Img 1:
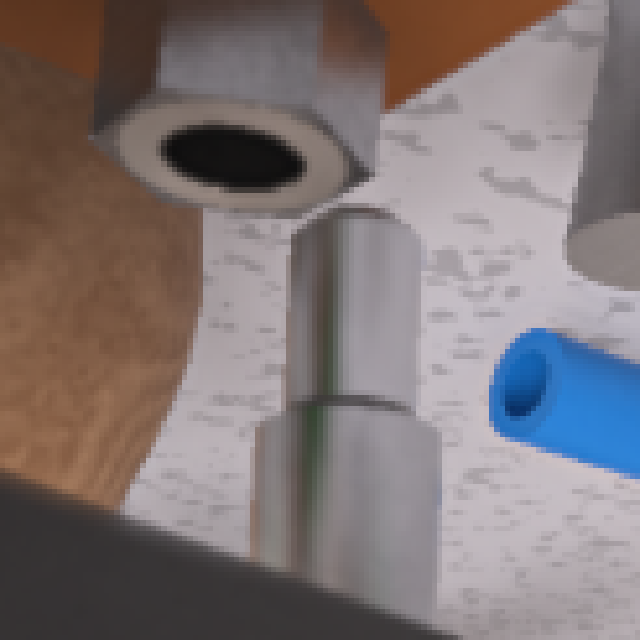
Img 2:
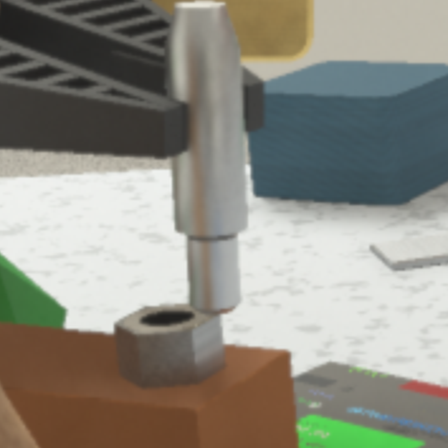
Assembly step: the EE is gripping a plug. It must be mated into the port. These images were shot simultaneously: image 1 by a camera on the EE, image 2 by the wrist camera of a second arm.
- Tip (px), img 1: (357, 226)
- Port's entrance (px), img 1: (232, 159)
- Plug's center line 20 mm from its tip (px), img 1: (344, 528)
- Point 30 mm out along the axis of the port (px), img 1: (181, 633)
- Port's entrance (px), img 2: (167, 318)
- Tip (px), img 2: (215, 310)
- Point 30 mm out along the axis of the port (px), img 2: (147, 142)
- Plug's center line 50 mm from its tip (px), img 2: (200, 5)
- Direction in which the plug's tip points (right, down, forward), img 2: [0.00, 0.96, 0.29]
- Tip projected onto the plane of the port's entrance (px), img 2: (216, 320)
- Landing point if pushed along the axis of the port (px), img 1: (360, 199)
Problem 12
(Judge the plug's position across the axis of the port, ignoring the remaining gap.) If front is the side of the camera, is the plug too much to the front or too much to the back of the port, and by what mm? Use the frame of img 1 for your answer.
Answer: Too much to the back, 3.6 mm.
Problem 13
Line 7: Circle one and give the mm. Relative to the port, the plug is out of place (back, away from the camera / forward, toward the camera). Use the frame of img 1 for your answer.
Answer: Back, away from the camera, 3.6 mm
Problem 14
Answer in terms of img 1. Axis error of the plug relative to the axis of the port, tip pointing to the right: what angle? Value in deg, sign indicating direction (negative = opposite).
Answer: -3
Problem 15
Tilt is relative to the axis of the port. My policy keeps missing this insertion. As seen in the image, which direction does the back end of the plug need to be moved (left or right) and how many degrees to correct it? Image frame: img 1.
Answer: Left, 3 degrees
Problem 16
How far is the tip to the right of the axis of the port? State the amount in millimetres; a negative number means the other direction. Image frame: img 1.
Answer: 8.3
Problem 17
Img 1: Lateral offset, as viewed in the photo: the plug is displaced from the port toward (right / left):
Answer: Right
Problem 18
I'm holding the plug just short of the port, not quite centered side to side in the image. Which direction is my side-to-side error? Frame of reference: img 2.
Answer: Rightward.
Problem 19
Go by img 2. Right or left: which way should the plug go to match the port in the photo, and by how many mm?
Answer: Left, 8.1 mm
